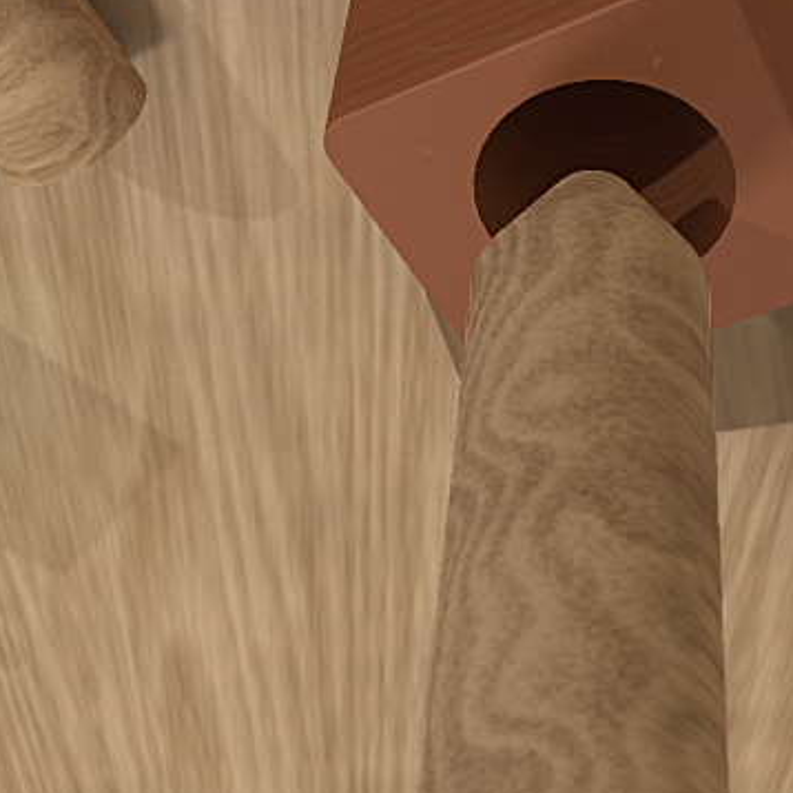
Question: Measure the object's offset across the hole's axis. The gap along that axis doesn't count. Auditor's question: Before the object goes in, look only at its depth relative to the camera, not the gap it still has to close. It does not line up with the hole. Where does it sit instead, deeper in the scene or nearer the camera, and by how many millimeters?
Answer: Nearer the camera, 1.5 mm

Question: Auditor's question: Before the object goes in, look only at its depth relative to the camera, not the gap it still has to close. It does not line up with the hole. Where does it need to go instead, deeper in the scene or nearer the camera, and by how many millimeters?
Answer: Deeper in the scene, 1.5 mm

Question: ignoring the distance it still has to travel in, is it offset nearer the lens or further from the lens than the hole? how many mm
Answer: nearer the lens, 1.5 mm

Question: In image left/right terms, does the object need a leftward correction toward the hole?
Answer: No
